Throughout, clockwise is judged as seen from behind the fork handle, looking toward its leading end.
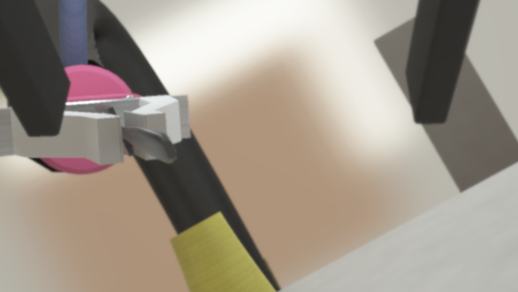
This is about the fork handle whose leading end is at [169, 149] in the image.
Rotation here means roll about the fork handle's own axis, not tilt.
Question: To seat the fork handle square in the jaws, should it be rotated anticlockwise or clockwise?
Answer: anticlockwise
